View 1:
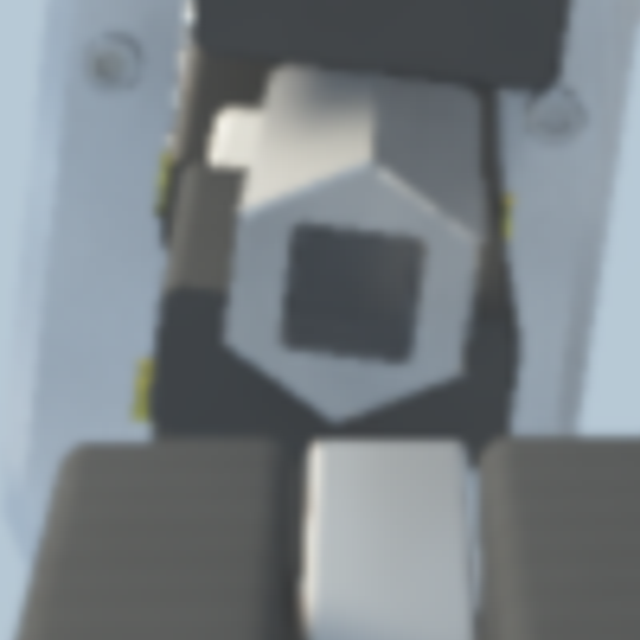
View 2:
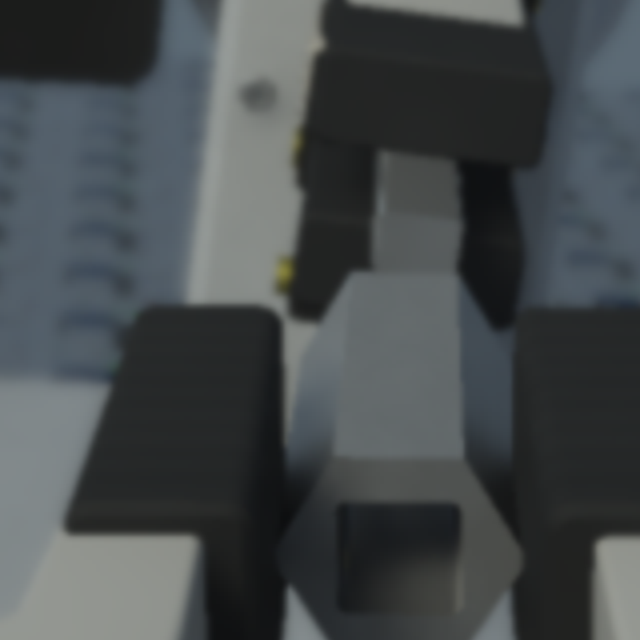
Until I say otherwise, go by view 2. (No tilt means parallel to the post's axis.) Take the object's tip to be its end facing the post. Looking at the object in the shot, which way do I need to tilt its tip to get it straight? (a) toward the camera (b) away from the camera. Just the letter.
b
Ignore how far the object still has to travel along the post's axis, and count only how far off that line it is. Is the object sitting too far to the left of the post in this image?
Yes
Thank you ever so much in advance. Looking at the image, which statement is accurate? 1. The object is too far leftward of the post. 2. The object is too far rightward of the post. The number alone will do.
1
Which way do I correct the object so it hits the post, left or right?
right
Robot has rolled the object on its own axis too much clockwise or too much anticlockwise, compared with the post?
anticlockwise
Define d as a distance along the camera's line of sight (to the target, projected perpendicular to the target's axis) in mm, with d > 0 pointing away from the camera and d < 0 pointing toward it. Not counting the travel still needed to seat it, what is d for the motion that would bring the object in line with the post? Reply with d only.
1.8
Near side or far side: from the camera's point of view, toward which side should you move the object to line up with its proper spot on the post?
Far side
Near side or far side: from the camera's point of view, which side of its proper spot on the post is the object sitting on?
Near side
